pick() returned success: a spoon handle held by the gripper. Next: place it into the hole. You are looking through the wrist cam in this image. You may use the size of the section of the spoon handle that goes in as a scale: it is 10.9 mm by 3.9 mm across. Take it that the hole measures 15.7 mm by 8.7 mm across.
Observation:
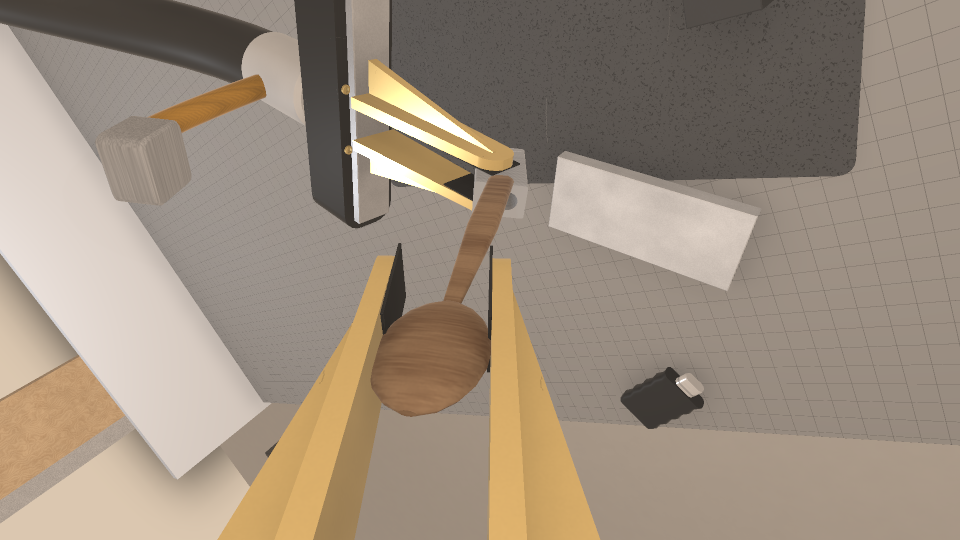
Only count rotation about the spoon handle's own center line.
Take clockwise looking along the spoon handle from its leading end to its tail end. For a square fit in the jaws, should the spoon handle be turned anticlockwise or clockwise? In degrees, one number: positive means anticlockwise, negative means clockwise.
0
